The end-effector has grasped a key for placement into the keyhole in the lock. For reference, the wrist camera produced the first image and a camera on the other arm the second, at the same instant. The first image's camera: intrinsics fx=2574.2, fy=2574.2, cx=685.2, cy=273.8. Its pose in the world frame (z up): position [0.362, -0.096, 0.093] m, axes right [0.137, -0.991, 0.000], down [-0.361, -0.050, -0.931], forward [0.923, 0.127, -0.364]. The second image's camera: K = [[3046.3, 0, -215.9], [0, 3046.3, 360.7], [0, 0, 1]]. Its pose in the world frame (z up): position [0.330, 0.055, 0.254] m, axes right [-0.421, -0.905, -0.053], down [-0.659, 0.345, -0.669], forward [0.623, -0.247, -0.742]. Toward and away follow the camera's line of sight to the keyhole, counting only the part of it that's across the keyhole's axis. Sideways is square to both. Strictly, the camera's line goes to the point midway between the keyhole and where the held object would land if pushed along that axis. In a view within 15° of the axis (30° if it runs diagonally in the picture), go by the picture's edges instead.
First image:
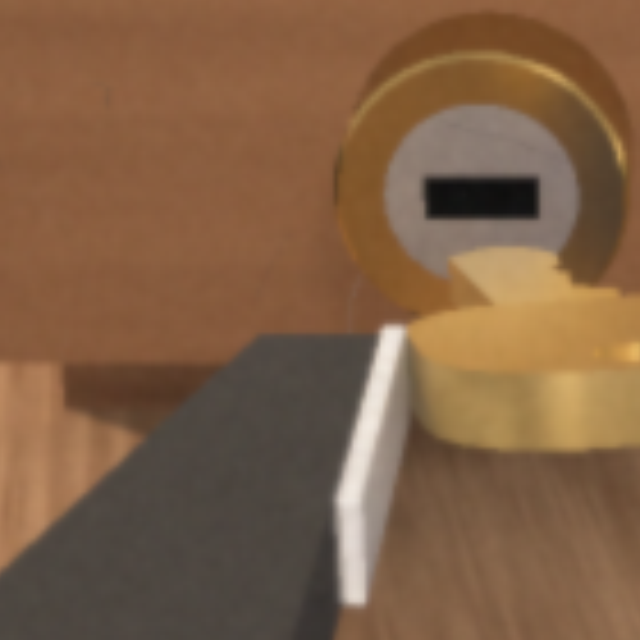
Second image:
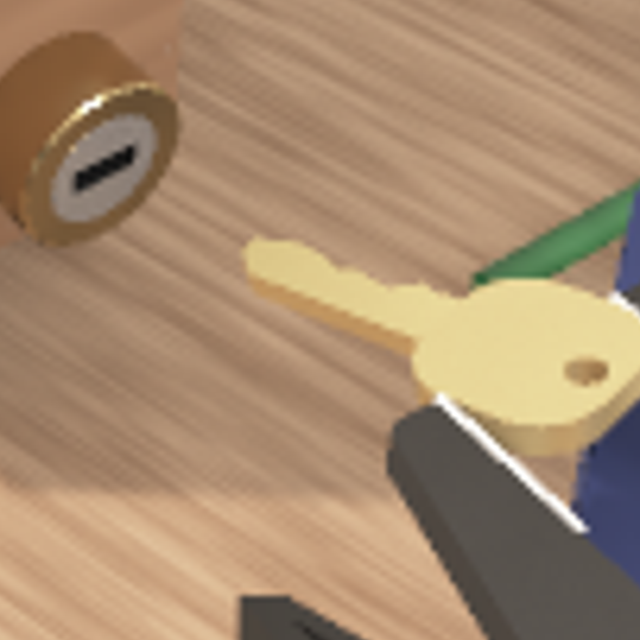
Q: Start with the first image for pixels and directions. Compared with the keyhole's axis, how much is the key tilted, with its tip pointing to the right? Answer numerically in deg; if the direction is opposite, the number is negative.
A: -11
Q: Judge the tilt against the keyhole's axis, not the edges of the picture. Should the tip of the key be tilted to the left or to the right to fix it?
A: The tip should be tilted to the right.
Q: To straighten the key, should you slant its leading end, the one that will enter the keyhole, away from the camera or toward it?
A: toward
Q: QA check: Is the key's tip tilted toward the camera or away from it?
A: The tip is tilted 15° away from the camera.
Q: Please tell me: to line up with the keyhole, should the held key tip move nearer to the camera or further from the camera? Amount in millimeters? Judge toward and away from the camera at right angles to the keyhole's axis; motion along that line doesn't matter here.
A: 3 mm further
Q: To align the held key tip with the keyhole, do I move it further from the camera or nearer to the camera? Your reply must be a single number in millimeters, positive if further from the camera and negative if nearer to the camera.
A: 3
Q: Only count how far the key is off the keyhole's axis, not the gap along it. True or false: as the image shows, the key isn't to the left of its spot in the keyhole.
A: True
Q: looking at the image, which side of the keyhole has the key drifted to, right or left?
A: right
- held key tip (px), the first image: [501, 267]
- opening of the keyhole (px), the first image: [481, 196]
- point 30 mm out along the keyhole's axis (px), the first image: [443, 372]
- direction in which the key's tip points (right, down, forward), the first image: [-0.23, -0.15, 0.96]
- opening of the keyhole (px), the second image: [103, 168]
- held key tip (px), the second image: [250, 254]
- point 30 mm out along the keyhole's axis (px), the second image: [289, 344]
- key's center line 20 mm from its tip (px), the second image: [418, 320]
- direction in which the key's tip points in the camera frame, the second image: [-0.70, -0.33, 0.63]
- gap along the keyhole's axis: 20 mm
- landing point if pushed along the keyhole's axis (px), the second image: [126, 139]
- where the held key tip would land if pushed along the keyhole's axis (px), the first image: [521, 160]
